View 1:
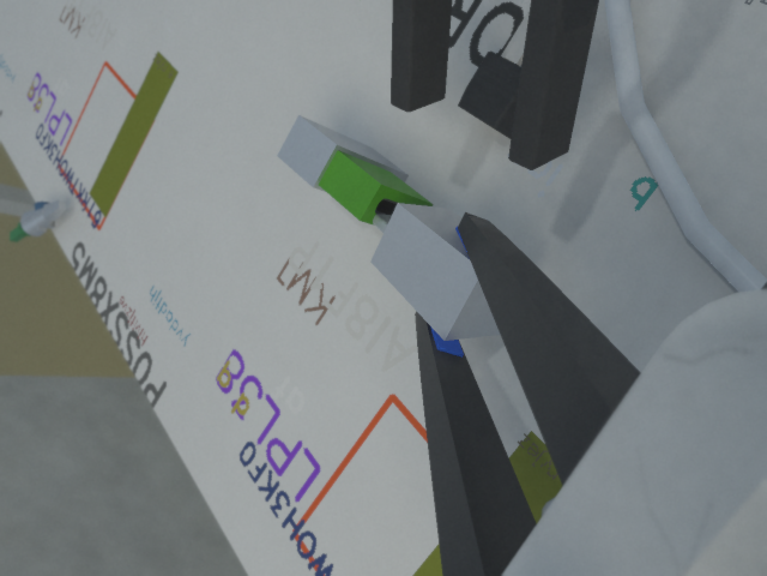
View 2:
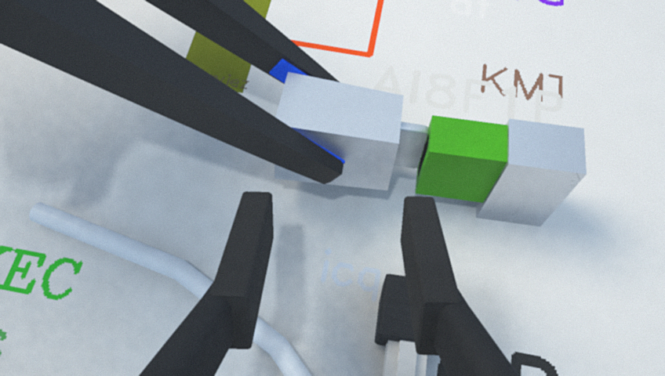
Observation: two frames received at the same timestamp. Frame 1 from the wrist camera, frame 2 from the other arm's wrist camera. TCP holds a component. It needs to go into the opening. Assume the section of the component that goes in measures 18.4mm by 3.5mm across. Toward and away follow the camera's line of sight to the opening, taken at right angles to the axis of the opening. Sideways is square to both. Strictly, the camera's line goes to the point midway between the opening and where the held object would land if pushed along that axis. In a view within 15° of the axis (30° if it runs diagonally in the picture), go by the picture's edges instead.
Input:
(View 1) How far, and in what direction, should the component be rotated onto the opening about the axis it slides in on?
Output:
10 degrees clockwise

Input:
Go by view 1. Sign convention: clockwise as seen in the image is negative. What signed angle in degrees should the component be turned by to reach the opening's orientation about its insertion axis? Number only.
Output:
-10

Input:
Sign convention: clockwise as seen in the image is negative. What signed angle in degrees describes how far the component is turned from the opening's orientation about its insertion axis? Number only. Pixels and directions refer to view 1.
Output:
10

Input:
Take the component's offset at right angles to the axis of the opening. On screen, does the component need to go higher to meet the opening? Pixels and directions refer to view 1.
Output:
Yes
